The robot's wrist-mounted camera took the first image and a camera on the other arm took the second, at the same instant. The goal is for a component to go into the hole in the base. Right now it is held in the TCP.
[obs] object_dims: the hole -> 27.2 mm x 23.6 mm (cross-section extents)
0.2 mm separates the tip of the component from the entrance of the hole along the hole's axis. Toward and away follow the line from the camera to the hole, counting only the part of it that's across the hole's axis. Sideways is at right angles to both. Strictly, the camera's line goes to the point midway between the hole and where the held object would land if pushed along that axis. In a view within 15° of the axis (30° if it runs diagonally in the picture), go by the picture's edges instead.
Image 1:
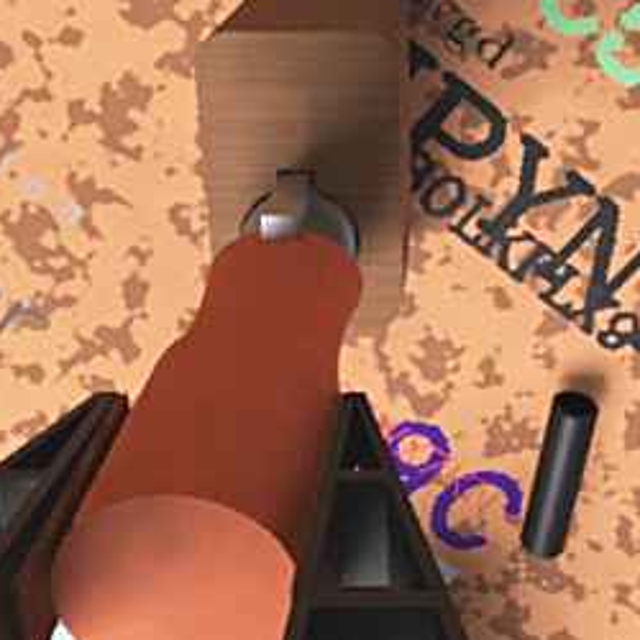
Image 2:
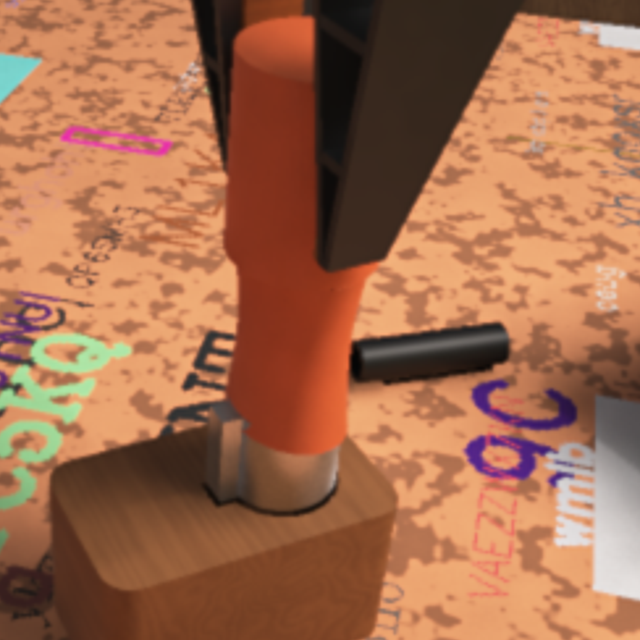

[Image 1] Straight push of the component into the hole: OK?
Yes. It's lined up and straight, so guide it straight in.
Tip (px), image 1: (299, 242)
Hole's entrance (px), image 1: (299, 242)
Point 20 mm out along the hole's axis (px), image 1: (282, 290)
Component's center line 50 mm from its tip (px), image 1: (248, 387)
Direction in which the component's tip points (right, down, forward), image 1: [0.00, -0.31, 0.95]
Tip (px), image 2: (278, 475)
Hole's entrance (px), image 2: (278, 475)
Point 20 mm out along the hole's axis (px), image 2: (286, 397)
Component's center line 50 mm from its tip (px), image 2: (299, 265)
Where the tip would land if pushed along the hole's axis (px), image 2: (278, 475)
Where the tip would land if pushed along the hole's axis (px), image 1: (299, 242)

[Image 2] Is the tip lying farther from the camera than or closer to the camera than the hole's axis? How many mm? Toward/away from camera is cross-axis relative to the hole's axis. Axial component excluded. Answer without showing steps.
0.0 mm
